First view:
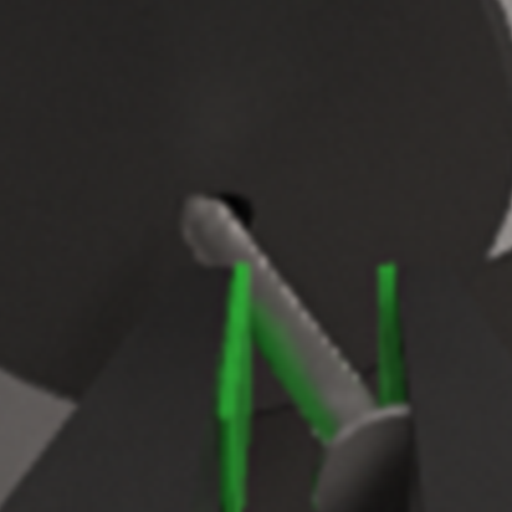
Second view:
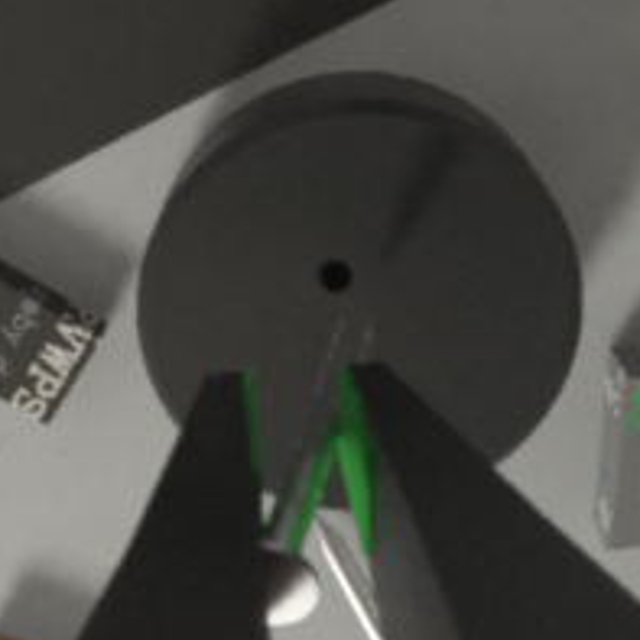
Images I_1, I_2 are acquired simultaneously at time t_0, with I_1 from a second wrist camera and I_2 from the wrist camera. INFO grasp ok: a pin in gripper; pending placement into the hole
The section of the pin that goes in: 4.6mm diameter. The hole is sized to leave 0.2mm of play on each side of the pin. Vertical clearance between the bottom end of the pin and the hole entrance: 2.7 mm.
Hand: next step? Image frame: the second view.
Swing the pin's back end 11° right and 5° closer to the camera, pivoting on its tip. Move the pin 0.0036 m left and 0.0035 m closer to the camera. Then push it straight in.
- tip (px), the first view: (189, 199)
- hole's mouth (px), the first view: (228, 217)
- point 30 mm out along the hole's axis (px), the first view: (245, 371)
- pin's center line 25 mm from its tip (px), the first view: (254, 292)
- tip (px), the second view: (363, 304)
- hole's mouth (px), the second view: (336, 276)
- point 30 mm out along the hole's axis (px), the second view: (340, 365)
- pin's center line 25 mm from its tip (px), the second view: (332, 399)
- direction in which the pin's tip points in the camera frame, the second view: [0.29, -0.41, 0.87]
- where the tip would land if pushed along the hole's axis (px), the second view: (362, 297)
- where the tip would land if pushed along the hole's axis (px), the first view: (188, 188)
